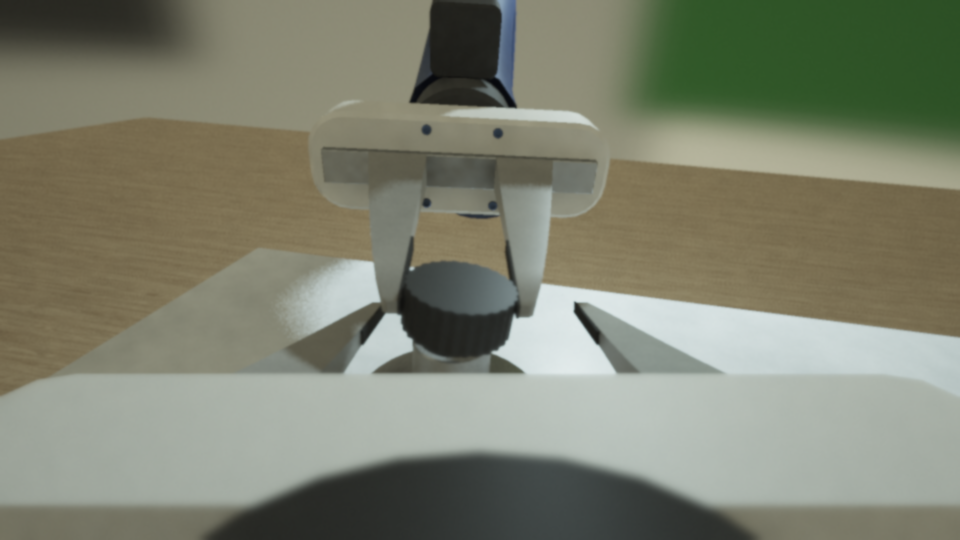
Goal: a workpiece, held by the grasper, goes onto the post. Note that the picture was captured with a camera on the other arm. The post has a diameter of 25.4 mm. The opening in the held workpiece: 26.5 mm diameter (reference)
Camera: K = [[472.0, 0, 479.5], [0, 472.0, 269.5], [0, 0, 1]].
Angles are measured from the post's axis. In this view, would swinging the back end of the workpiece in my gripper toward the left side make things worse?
No
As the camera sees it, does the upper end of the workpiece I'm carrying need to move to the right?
No
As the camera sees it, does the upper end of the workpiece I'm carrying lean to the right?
Yes
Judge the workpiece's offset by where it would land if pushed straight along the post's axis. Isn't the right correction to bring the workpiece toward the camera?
No
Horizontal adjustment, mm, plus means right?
-1 mm
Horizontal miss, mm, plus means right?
1 mm
